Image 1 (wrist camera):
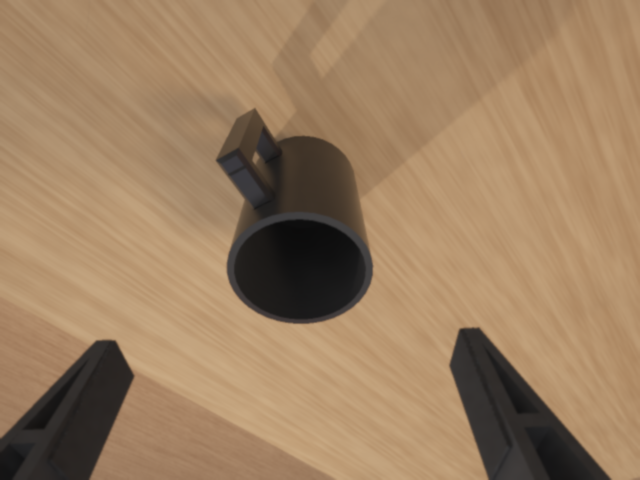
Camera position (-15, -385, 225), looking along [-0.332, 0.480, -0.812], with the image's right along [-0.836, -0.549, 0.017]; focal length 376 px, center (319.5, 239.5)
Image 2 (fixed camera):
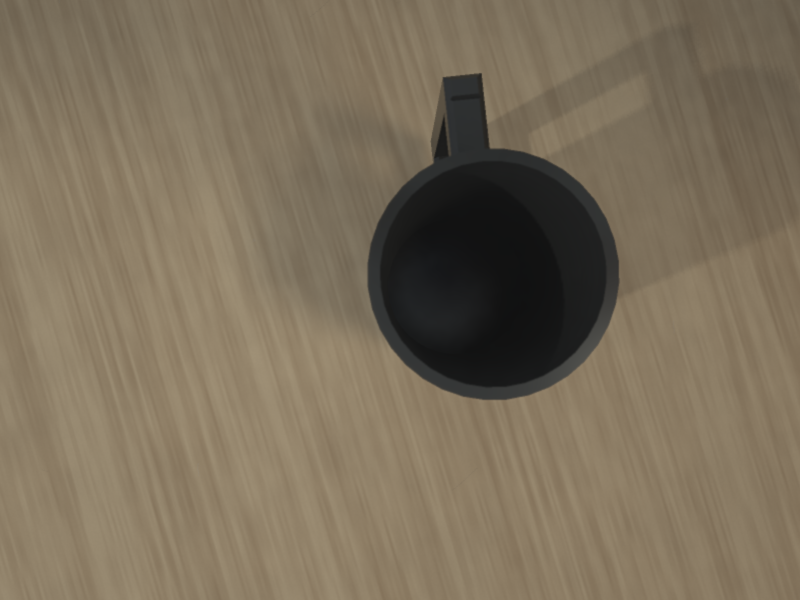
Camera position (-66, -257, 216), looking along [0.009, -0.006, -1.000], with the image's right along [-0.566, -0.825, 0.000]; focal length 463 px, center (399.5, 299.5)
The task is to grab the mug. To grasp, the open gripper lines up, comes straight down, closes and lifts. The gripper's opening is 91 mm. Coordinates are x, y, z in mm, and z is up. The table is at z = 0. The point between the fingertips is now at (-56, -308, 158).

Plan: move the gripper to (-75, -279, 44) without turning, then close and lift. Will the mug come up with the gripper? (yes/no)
yes
